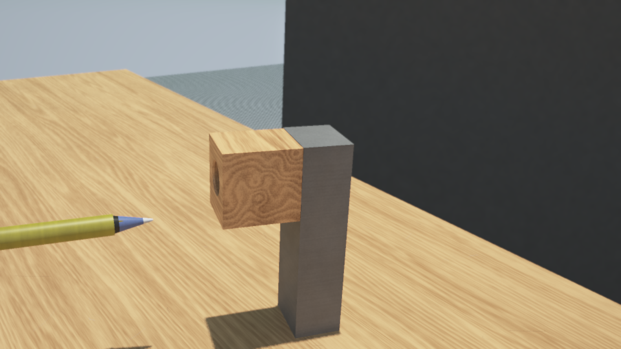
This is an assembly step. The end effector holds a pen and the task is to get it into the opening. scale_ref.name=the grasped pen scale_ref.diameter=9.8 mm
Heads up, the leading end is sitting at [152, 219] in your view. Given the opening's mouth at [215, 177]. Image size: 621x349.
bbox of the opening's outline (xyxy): [212, 161, 219, 194]
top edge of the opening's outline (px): [214, 161]
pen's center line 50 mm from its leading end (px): [35, 234]
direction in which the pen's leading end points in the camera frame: [0.93, -0.10, 0.36]
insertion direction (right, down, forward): [0.94, -0.08, 0.33]
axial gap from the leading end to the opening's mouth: 3.0 cm
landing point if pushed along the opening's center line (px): [216, 213]
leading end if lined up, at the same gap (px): [150, 183]
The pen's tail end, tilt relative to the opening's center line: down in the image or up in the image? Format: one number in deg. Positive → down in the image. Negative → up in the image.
+1
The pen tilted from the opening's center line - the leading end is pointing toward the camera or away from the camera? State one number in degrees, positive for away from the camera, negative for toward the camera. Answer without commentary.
+2
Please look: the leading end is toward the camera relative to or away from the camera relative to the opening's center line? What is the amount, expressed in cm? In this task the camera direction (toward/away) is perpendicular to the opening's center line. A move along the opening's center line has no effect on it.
Unclear from this view: probably between 0.0 cm and 1.2 cm away. I'd look again from closer, or from another side.
